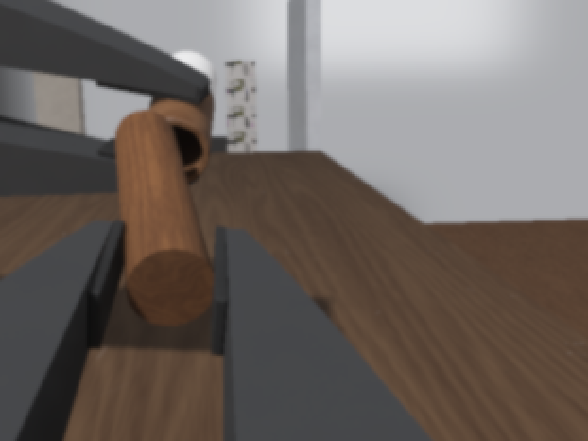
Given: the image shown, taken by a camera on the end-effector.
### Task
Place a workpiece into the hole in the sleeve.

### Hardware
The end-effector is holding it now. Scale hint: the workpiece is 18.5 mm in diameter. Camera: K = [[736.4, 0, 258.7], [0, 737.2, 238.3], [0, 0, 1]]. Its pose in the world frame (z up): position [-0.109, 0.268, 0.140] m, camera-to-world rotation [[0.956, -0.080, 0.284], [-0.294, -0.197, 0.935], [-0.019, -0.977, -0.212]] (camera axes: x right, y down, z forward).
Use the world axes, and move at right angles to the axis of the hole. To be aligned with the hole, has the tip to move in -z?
Yes

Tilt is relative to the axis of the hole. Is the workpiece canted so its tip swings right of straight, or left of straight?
Left

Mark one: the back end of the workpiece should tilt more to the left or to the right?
left

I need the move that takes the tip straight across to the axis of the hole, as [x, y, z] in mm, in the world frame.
[8.0, 0.4, -7.7]

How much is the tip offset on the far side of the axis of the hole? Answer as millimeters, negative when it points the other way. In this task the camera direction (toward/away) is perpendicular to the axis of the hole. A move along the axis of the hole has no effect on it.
-5.5

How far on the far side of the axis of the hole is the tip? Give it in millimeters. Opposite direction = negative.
-5.5

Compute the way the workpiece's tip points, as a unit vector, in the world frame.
[0.10, 0.96, 0.27]

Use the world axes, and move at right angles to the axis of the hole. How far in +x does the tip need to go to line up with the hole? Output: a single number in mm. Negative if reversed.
8.0

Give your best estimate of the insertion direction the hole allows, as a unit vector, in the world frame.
[0.27, 0.91, 0.33]

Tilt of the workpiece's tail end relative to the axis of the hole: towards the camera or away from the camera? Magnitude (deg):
6° towards

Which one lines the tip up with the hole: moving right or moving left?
Right
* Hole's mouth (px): (173, 153)
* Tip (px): (145, 138)
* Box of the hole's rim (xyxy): [142, 124, 203, 180]
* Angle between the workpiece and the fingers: 10°
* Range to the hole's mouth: 24.3 cm
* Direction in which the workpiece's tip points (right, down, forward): [-0.19, -0.46, 0.87]
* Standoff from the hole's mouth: 6.7 mm
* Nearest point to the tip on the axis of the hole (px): (171, 162)
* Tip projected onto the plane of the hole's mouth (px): (147, 130)
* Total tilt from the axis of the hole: 11°
